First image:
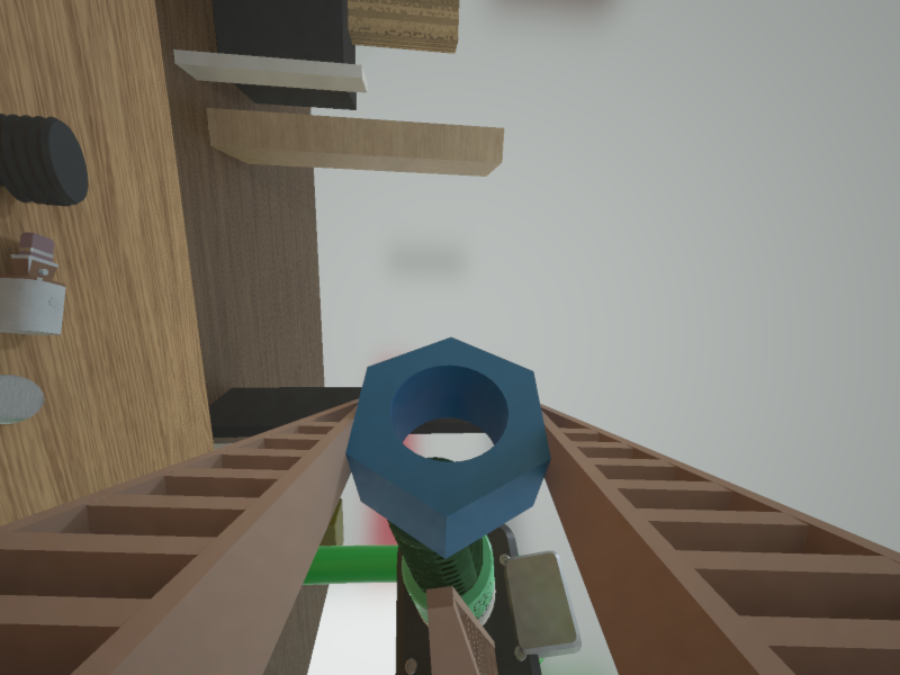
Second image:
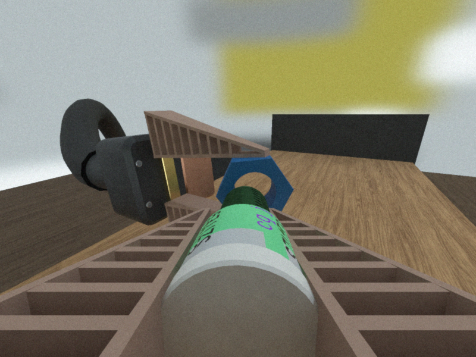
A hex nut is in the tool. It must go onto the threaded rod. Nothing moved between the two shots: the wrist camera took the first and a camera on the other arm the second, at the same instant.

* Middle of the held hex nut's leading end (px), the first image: [448, 459]
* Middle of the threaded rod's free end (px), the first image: [430, 497]
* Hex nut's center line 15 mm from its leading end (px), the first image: [449, 423]
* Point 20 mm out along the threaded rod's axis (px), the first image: [418, 453]
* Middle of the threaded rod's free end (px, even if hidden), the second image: [244, 206]
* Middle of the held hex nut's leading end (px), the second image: [254, 193]
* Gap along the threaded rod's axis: 7.6 mm
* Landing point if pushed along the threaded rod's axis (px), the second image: [254, 196]
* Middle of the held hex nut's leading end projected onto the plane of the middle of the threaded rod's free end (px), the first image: [450, 474]
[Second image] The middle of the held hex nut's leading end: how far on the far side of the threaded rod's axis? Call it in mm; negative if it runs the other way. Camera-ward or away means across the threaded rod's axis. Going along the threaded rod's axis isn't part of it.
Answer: -5.3
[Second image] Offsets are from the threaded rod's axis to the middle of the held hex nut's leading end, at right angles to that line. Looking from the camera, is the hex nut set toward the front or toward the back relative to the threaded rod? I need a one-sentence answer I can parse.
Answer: It is set toward the front.
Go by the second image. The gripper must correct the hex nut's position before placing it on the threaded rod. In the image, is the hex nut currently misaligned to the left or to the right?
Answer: To the right
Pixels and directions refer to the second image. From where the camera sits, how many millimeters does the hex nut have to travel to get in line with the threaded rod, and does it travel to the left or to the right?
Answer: 5.5 mm, to the left
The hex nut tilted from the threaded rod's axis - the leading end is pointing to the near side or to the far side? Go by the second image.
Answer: Far side
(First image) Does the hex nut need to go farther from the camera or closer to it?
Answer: Closer to the camera, by 4.4 mm.
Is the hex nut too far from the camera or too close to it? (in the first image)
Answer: Too far from the camera, by 4.4 mm.
